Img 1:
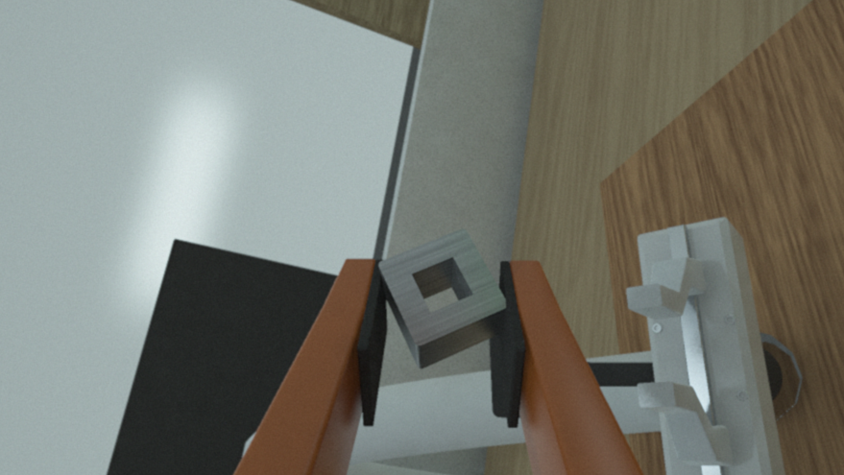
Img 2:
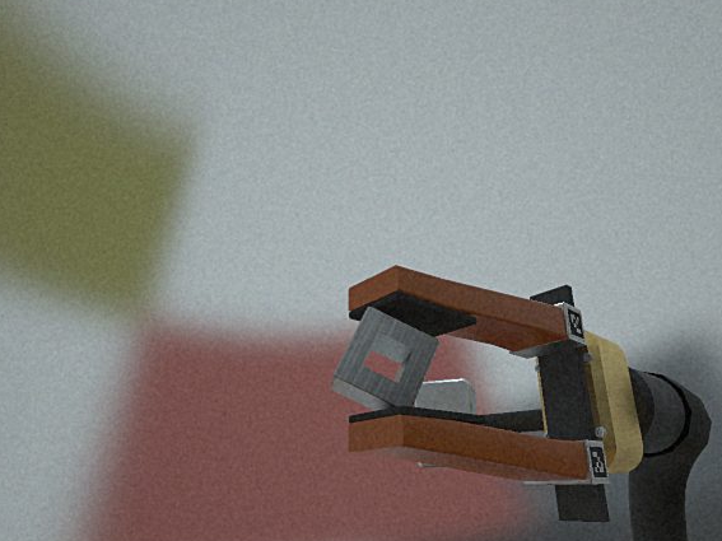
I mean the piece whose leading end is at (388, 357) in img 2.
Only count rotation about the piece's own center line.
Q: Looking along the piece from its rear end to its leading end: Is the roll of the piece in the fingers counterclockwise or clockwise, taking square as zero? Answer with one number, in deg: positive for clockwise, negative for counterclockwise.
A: -25.7

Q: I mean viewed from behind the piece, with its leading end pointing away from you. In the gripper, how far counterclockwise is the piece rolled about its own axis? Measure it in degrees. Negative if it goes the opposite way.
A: 25.7

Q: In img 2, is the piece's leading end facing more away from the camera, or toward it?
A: Toward

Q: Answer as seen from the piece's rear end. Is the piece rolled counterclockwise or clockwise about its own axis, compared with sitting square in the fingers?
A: Counterclockwise

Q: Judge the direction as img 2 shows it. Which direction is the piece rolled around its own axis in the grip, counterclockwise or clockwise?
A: Clockwise
